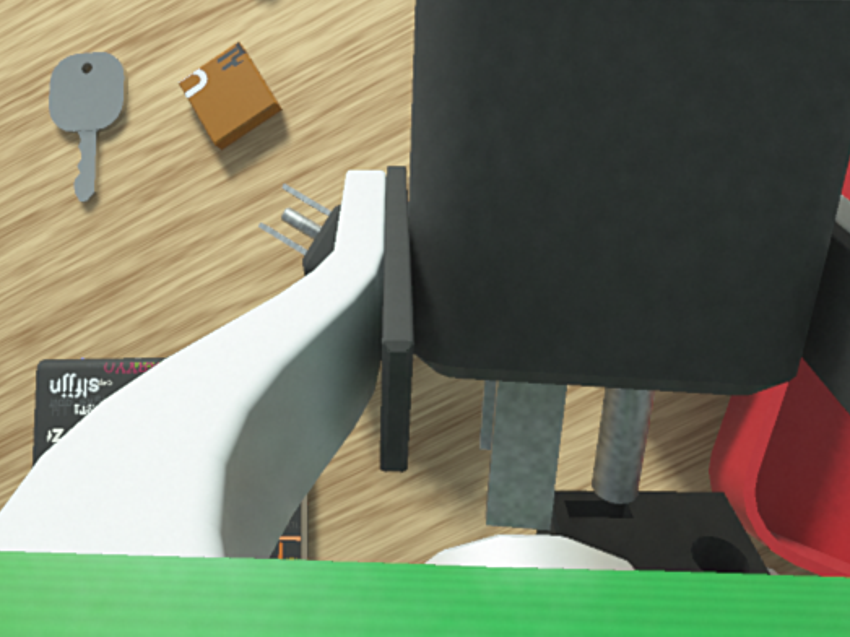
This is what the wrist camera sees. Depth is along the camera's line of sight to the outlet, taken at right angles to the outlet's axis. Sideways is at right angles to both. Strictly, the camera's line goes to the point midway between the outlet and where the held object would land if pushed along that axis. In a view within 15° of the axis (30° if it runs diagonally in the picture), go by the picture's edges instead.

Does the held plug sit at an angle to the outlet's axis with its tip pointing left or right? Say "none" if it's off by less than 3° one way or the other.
Right
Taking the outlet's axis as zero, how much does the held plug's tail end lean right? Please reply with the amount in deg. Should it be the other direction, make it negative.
-4
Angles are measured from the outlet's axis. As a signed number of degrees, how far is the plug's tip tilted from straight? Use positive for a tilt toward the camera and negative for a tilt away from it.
+8°
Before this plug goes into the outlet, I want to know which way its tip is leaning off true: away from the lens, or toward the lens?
Toward the lens
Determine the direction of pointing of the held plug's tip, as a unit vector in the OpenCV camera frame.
[-0.02, 0.94, 0.33]
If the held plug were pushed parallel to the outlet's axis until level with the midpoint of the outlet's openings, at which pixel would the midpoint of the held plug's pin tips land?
[553, 514]
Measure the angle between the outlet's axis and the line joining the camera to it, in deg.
42°
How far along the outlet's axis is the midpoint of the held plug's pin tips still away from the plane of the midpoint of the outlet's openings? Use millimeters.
4.2 mm
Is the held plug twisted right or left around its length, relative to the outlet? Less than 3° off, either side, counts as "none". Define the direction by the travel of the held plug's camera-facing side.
Left
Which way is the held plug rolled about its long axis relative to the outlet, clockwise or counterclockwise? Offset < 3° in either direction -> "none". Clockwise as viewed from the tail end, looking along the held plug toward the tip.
Clockwise
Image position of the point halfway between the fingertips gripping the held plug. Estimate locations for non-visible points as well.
[571, 218]
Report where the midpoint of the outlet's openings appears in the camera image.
[664, 558]
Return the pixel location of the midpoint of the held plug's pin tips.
[558, 488]
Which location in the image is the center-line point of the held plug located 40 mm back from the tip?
[604, 120]
